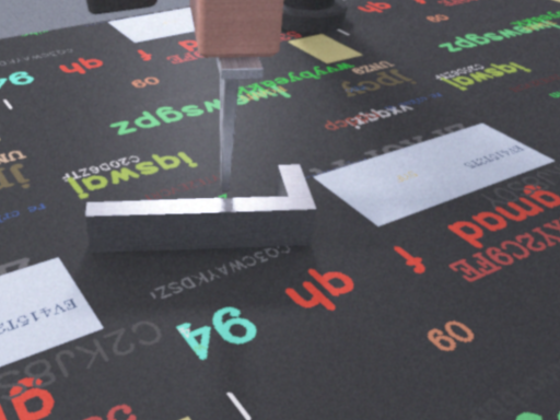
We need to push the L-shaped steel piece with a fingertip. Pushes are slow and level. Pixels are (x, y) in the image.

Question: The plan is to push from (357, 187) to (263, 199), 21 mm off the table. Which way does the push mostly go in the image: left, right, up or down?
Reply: left

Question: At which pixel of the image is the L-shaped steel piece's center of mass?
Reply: (221, 218)

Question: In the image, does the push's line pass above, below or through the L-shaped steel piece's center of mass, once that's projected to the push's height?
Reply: Through it

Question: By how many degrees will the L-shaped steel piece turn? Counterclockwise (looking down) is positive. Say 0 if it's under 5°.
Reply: 0
